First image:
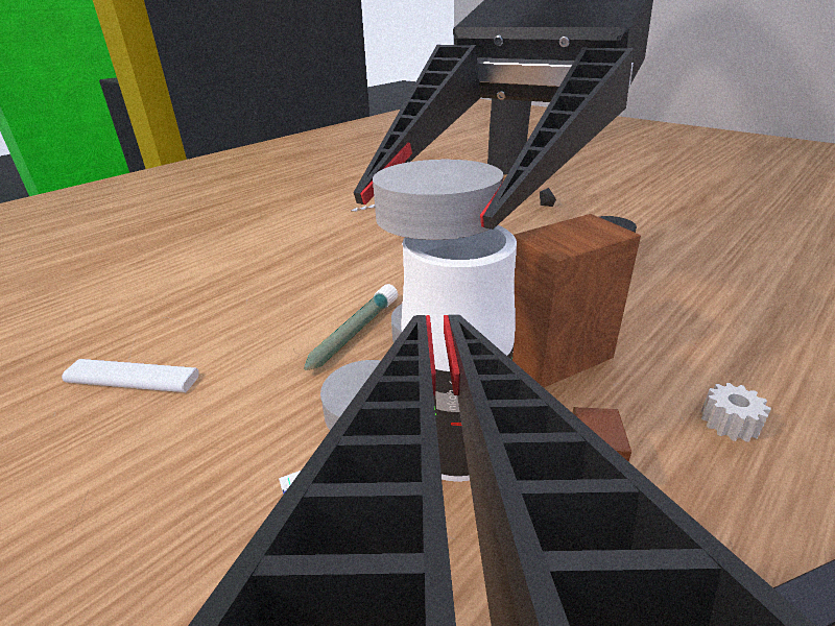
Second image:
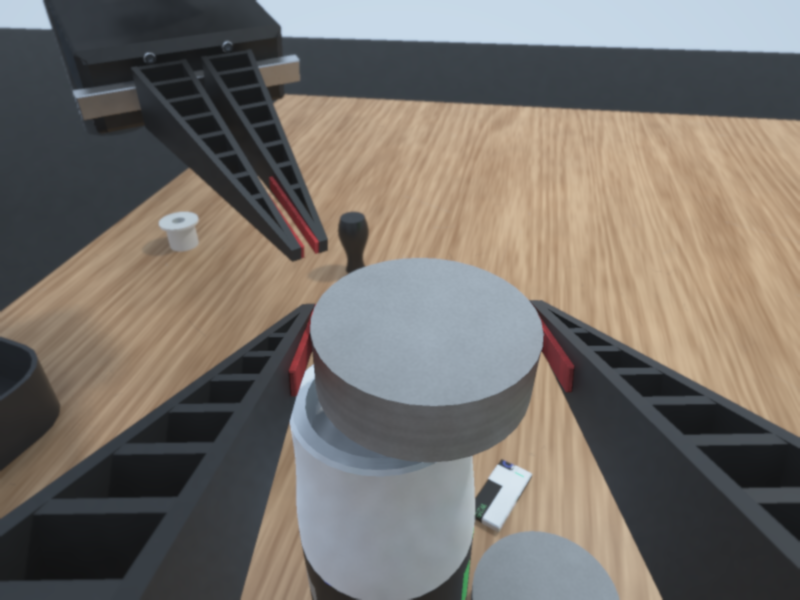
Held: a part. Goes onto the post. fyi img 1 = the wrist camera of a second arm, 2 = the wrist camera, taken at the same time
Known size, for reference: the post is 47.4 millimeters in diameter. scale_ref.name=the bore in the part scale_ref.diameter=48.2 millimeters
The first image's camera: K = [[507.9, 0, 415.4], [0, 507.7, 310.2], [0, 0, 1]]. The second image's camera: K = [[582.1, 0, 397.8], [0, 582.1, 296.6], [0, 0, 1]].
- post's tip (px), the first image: [459, 239]
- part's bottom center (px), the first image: [438, 216]
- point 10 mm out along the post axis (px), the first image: [459, 216]
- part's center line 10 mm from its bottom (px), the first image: [437, 193]
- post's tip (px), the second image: [382, 397]
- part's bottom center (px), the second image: [422, 375]
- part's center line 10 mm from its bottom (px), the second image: [424, 344]
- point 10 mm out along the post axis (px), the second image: [381, 367]
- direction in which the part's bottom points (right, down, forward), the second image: [-0.02, 0.80, 0.59]
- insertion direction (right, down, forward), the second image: [0.01, 0.82, 0.57]
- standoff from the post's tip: 8 mm
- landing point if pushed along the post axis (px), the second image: [422, 398]
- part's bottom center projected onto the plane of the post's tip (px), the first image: [438, 233]
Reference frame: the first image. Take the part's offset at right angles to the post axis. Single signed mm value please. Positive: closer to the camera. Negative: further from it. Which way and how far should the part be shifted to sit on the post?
5
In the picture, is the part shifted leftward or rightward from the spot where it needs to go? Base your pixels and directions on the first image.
It's shifted leftward.
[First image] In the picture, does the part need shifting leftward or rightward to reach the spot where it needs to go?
It needs shifting rightward.
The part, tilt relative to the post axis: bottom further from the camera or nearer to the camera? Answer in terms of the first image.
nearer
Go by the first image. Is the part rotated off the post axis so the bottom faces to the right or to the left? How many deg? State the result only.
0.8° right
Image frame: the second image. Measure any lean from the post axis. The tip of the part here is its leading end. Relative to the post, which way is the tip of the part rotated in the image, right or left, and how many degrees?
Left, 1.8 degrees
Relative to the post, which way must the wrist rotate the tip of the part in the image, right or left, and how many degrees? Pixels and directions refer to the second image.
Right, 1.8 degrees
